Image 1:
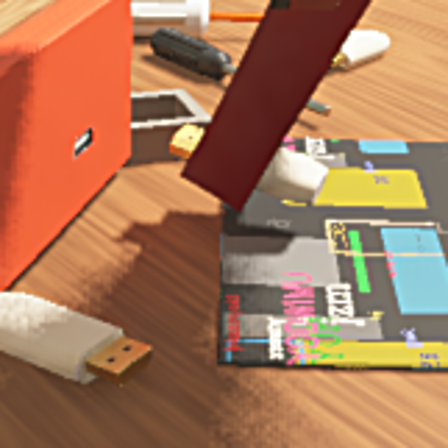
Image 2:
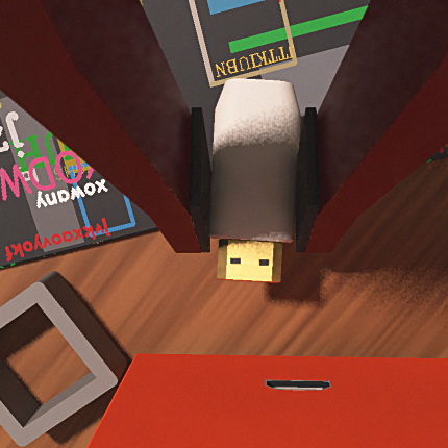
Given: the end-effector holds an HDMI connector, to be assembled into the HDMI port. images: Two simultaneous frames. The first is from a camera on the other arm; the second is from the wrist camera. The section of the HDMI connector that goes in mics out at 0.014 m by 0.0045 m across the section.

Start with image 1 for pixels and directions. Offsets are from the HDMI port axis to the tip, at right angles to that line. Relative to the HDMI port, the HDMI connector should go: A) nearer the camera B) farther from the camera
A

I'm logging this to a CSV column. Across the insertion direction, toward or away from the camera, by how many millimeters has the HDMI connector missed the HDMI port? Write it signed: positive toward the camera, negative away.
-10.6

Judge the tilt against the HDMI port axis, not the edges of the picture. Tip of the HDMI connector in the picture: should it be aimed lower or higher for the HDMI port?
lower

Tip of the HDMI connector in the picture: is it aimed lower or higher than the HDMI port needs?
higher

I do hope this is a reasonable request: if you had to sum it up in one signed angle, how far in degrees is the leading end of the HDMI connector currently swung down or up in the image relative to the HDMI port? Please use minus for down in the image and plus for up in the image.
+12°

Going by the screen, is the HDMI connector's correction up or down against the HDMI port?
The correction is down on the screen.

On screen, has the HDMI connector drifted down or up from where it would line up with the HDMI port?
Up

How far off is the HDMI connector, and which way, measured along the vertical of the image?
5.1 mm toward the top

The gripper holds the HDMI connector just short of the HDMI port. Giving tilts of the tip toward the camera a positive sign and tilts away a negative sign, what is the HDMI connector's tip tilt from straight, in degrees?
+2°
